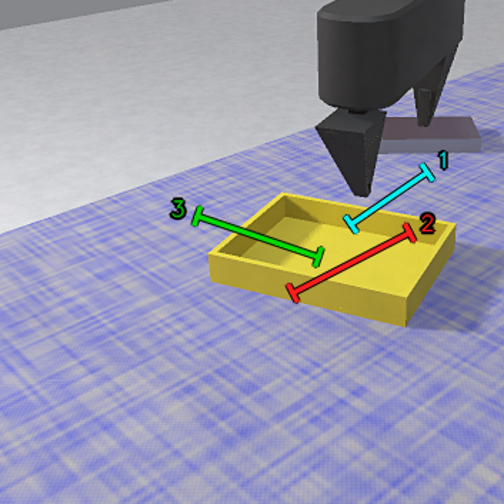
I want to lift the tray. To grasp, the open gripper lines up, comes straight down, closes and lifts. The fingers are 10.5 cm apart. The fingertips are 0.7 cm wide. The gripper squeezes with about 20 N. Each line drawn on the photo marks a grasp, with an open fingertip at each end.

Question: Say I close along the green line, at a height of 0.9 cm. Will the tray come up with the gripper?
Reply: Yes.
